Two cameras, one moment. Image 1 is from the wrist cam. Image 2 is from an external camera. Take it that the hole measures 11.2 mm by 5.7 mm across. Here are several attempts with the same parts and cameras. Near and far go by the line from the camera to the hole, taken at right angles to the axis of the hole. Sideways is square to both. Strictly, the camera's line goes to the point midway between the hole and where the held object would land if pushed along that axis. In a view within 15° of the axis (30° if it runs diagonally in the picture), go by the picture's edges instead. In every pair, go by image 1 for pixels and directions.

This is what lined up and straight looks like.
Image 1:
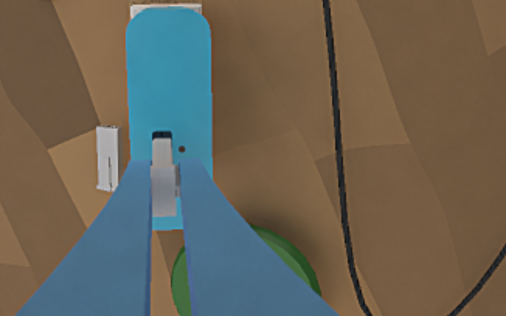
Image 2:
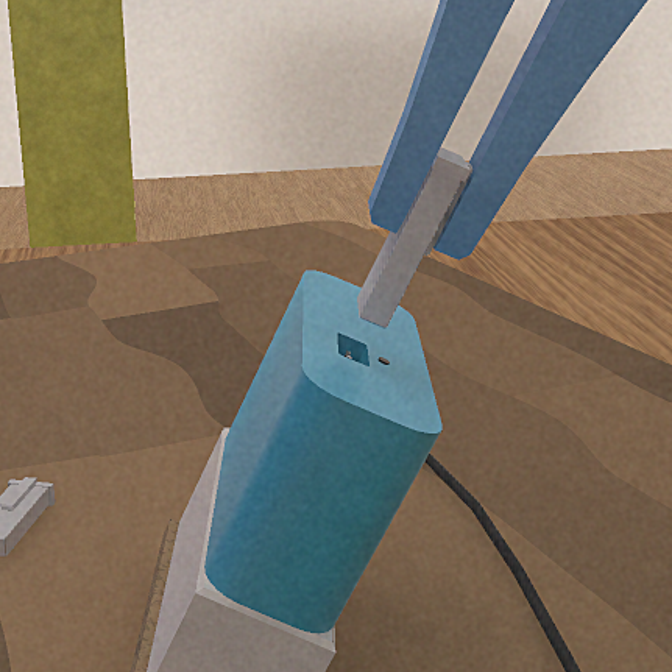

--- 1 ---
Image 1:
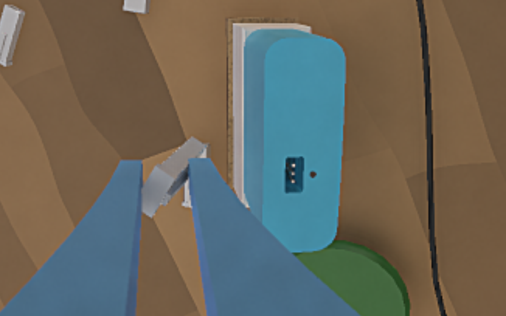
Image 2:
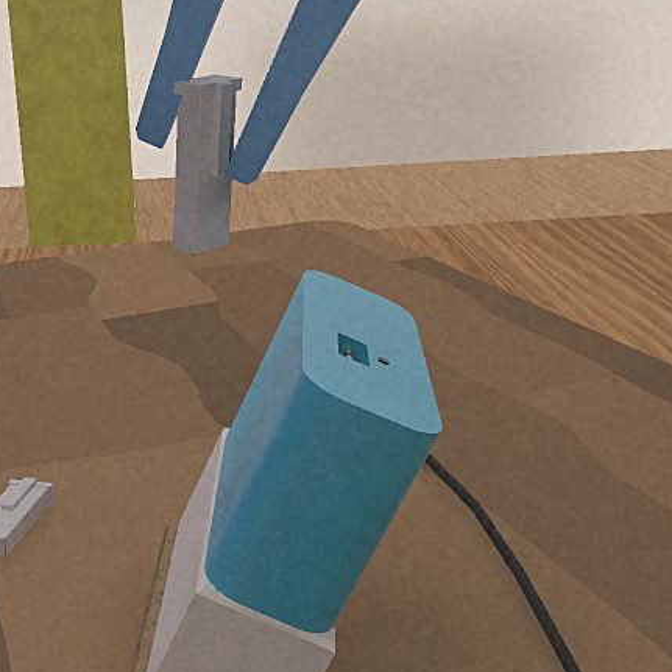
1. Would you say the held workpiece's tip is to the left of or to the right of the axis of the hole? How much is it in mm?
24.4 mm left
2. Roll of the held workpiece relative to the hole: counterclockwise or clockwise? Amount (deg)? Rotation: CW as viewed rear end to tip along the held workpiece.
32° clockwise
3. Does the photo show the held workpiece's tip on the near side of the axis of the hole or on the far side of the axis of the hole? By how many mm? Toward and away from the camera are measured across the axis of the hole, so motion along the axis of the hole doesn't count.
20.3 mm to the near side
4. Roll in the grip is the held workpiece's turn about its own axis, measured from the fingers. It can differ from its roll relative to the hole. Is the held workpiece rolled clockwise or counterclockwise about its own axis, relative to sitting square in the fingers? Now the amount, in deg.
31° clockwise
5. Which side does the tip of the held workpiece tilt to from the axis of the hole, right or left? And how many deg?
19° right
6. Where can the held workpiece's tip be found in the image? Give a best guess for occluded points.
(190, 155)

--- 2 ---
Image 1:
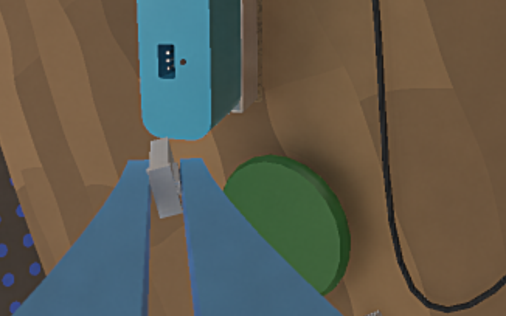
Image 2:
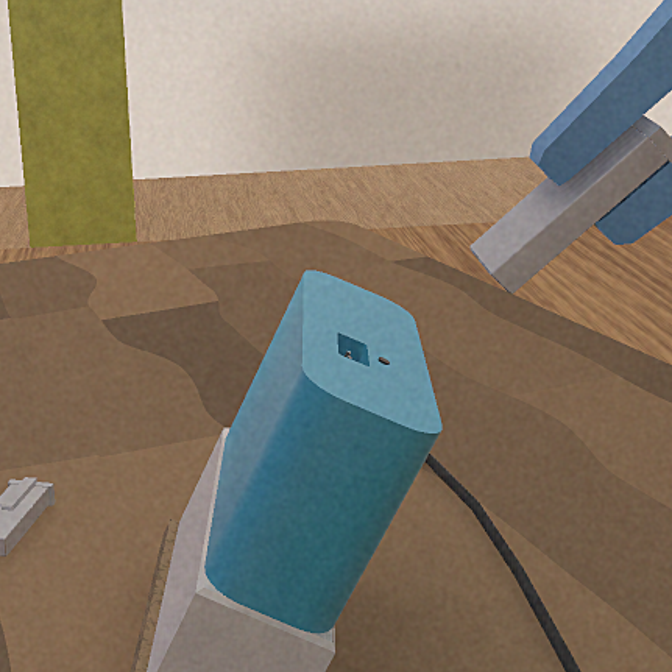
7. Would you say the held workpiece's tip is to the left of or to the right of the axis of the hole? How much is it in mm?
9.1 mm right
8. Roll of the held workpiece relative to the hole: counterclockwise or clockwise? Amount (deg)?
13° counterclockwise
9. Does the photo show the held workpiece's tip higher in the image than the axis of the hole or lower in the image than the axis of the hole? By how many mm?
22.1 mm lower
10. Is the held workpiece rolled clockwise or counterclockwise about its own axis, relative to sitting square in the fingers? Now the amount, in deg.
13° counterclockwise
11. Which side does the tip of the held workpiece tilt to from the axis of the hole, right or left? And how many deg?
22° left
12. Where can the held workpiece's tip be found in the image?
(163, 156)

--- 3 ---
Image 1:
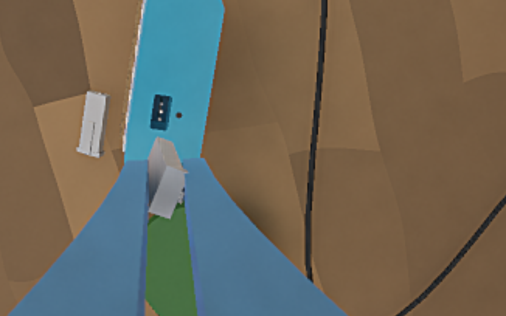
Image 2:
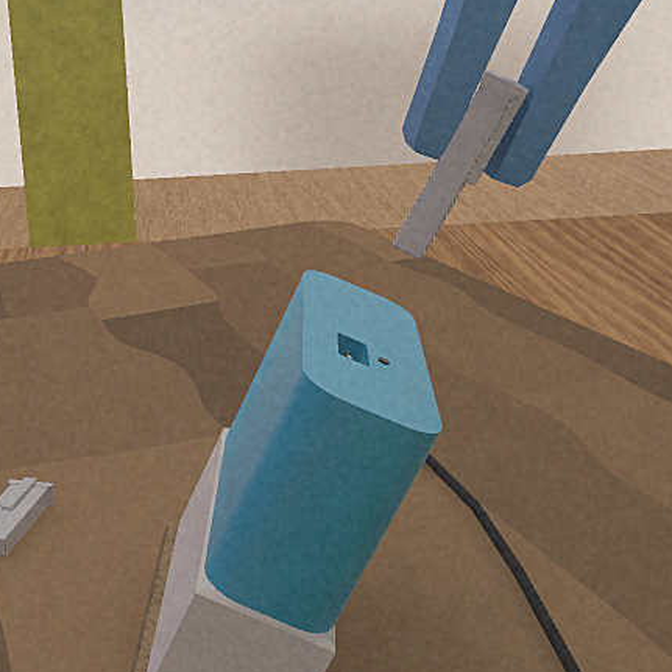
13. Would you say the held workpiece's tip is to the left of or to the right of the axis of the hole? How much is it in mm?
1.8 mm left
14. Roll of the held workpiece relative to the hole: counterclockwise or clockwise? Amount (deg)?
13° clockwise
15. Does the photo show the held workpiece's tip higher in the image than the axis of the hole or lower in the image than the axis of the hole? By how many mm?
7.6 mm lower
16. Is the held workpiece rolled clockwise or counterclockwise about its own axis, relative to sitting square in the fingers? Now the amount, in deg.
24° clockwise
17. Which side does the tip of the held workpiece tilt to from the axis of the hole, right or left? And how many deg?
3° left
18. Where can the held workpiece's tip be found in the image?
(158, 156)

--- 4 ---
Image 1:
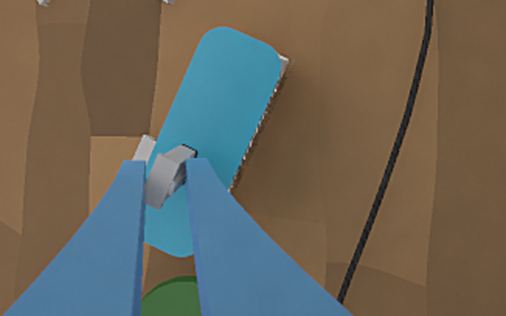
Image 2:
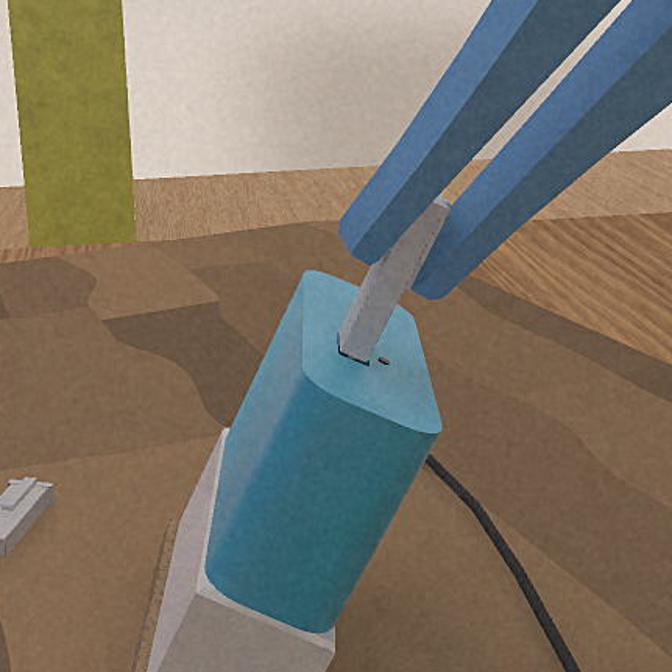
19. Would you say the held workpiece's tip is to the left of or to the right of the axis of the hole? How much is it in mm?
0.3 mm left
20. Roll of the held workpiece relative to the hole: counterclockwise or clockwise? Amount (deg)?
0°
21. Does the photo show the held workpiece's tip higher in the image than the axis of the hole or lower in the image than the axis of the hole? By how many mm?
0.1 mm higher
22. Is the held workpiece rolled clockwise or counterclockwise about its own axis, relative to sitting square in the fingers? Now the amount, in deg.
26° clockwise
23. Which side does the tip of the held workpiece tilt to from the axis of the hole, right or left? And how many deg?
0°
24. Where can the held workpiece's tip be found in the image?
(180, 164)

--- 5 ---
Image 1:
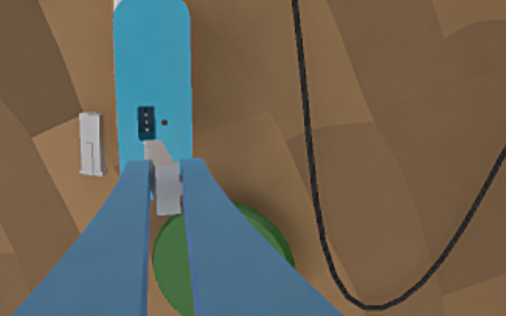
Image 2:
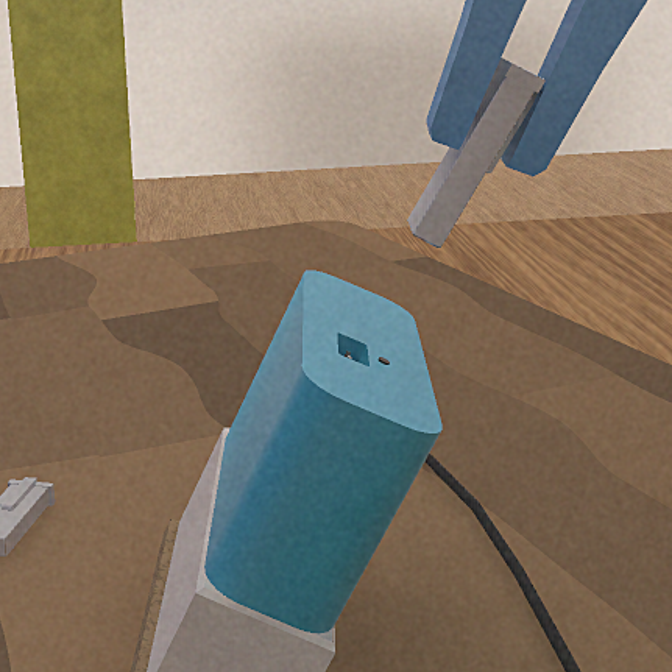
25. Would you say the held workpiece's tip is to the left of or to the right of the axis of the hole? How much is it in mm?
0.9 mm right
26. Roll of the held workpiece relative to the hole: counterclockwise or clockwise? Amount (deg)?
0°
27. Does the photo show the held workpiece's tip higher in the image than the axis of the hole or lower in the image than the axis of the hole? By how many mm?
4.9 mm lower
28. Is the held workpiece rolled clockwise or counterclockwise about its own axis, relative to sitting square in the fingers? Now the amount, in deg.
0°
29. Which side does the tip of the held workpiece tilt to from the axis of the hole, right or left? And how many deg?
4° left
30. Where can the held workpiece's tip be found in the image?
(153, 158)
